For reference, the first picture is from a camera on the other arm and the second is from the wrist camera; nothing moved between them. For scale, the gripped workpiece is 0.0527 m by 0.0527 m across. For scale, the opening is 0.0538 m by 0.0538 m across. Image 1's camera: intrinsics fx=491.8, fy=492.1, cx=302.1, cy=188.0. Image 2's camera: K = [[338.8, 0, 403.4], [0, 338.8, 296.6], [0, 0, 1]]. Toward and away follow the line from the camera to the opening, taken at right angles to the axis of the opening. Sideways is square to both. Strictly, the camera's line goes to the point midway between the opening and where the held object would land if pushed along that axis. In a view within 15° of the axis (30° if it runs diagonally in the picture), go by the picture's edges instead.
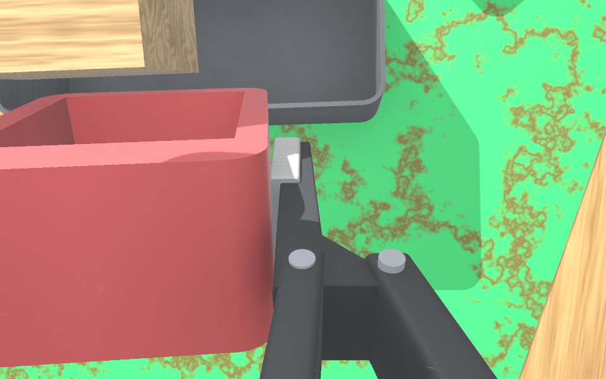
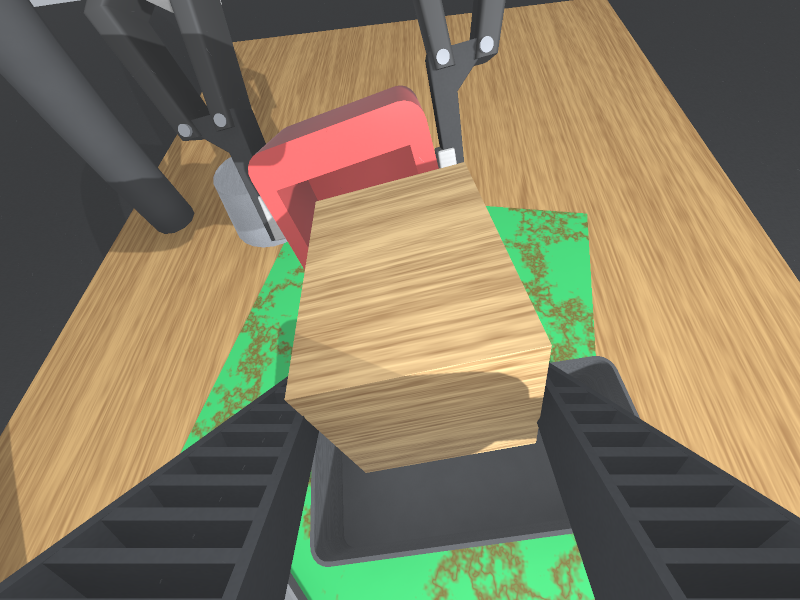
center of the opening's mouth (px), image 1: (134, 113)
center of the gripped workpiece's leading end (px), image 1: (74, 74)
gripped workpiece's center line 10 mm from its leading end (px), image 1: (68, 33)
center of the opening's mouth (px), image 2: (367, 230)
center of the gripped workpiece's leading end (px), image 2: (405, 241)
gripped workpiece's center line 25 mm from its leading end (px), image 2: (412, 285)
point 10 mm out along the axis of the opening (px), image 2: (366, 242)
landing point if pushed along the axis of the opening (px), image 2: (404, 230)
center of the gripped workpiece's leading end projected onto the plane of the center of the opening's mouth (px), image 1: (81, 111)
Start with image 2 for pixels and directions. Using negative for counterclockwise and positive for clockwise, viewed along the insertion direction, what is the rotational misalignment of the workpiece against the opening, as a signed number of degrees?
+3.7°
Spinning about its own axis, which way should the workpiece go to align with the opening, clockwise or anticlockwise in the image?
It should go anticlockwise.
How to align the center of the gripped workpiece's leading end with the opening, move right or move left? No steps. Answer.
left
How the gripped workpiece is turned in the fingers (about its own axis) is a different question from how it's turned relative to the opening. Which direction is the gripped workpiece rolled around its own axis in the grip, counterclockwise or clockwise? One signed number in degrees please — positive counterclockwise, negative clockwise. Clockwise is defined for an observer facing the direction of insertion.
13.2
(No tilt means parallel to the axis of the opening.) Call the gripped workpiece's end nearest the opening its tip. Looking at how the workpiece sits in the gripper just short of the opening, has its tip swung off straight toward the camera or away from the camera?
Its tip has swung 8.8° toward the camera.
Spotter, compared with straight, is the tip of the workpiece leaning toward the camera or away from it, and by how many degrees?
Toward the camera, 8.8°
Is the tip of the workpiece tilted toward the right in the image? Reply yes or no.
no
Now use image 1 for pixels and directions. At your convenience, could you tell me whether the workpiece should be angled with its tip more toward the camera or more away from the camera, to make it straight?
Away
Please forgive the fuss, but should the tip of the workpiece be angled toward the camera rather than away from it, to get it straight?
No
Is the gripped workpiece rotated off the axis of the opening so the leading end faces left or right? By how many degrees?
2.6° left
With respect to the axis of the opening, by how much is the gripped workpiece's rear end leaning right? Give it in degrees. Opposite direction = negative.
2.6
